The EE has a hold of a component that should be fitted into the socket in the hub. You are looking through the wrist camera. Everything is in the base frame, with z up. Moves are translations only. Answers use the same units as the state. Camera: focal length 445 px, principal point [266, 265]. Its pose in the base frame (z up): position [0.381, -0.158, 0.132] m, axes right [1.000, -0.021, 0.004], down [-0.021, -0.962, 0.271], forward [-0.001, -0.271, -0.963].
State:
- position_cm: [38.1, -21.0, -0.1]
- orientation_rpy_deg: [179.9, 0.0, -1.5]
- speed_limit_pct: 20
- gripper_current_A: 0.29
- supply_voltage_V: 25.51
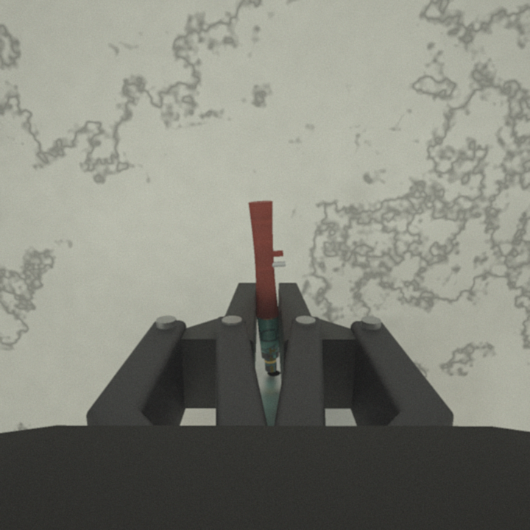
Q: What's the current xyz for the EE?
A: [38.1, -21.0, -0.1]

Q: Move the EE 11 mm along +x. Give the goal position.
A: [39.2, -21.0, -0.1]

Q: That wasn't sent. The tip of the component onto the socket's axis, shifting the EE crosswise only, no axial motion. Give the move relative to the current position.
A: [0.1, 0.0, -0.1]
